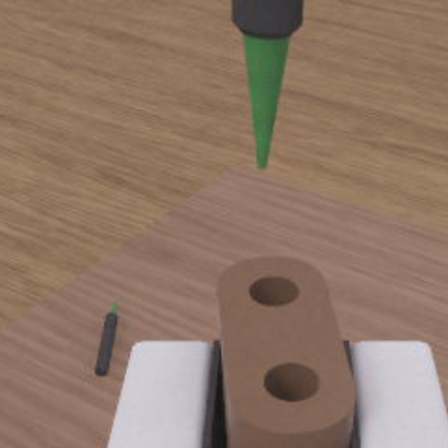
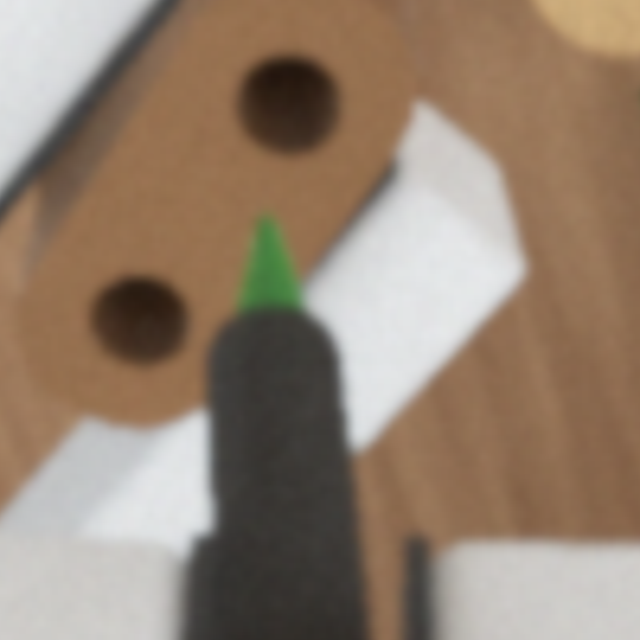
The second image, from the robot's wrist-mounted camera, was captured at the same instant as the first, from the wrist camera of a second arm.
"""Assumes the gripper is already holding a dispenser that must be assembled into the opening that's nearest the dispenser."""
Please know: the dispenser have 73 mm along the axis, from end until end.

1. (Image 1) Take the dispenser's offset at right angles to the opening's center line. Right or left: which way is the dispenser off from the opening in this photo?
It's off to the left.
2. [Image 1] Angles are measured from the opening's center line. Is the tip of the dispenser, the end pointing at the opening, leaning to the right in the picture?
No
